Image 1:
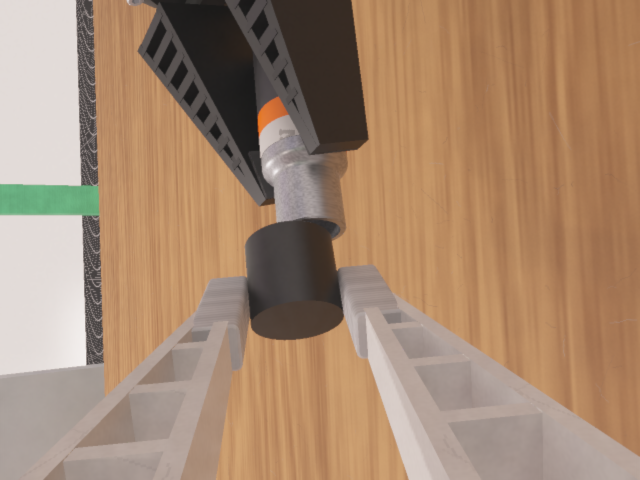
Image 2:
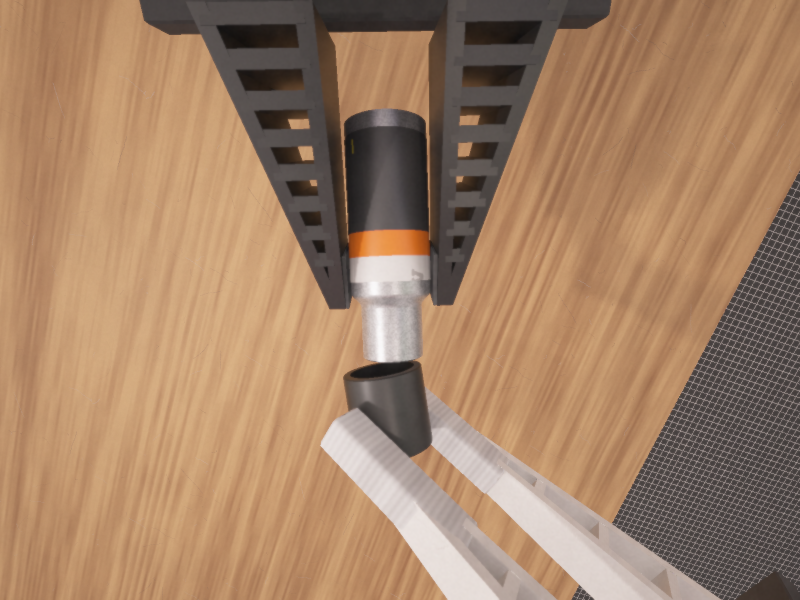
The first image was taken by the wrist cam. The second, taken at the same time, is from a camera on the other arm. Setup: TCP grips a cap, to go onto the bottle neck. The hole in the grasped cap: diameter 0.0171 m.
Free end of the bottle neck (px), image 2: x=393, y=355
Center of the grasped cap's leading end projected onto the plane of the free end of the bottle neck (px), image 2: x=381, y=360
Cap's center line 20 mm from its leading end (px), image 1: x=297, y=320
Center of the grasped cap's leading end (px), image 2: x=382, y=369
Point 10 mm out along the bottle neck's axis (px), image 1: x=316, y=270
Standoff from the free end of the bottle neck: 2.3 mm
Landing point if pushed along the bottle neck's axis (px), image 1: x=287, y=235
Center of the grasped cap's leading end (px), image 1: x=288, y=243
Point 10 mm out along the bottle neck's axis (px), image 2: x=394, y=391
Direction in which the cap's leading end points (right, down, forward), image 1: [-0.13, -0.85, 0.52]
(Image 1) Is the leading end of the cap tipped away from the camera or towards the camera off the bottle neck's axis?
Away
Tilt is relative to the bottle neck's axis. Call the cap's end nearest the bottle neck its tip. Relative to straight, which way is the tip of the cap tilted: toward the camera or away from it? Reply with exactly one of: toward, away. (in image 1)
away
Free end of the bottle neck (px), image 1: x=312, y=232
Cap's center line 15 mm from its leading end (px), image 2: x=390, y=424
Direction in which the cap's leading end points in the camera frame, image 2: [-0.15, -0.99, -0.04]
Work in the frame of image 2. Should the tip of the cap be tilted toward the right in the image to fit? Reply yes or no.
yes
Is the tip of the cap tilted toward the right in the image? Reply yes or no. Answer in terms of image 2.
no
